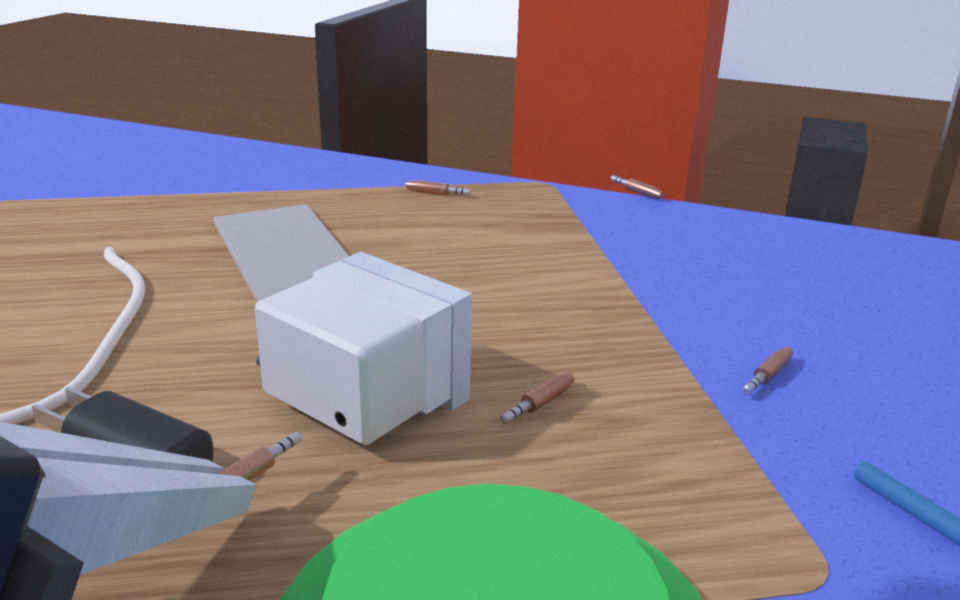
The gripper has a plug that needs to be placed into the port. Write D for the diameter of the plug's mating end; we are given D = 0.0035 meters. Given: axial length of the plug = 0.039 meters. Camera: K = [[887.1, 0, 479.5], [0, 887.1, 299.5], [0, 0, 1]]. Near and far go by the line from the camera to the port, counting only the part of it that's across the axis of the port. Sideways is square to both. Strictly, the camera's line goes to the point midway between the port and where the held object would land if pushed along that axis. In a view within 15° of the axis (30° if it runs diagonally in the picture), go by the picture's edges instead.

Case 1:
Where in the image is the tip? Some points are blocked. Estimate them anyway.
(299, 436)
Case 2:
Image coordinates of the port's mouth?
(340, 418)
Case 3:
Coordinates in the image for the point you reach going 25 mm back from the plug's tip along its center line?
(238, 474)
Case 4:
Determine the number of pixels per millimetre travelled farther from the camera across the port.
1.7
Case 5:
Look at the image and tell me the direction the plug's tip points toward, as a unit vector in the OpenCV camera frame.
[0.54, -0.33, 0.77]
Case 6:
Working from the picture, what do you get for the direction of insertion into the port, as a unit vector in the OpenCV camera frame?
[0.62, -0.34, 0.71]
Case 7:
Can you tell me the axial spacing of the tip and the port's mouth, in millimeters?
16.1 mm
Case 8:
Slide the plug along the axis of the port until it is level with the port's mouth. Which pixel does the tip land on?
(336, 413)
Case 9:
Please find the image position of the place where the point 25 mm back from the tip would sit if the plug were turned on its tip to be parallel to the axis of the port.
(233, 474)
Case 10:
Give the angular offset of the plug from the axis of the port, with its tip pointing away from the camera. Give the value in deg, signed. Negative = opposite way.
5.6
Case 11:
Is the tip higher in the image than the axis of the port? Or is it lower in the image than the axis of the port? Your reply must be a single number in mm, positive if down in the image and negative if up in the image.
-2.1
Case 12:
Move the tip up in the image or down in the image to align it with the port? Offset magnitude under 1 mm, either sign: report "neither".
Down
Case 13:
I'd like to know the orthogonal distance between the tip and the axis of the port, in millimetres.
2.1 mm
